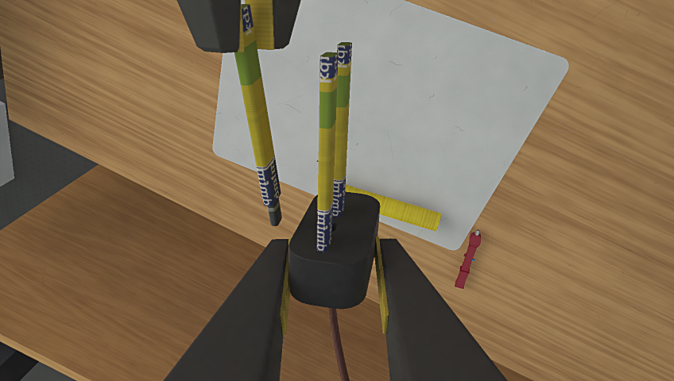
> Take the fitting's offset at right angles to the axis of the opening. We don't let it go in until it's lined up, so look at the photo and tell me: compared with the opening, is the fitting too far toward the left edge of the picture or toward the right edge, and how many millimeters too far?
Toward the left edge, 18 mm
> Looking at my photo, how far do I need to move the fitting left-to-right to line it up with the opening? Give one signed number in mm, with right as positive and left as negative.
+18 mm
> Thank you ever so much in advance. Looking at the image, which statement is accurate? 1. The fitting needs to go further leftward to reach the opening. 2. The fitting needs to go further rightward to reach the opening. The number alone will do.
2
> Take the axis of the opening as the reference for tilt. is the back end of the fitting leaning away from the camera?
no
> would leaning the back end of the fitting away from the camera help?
yes
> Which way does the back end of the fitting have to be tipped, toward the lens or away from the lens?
Away from the lens
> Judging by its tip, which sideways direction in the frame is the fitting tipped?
Right
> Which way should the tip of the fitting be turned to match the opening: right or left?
Left
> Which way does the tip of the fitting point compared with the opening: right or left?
Right
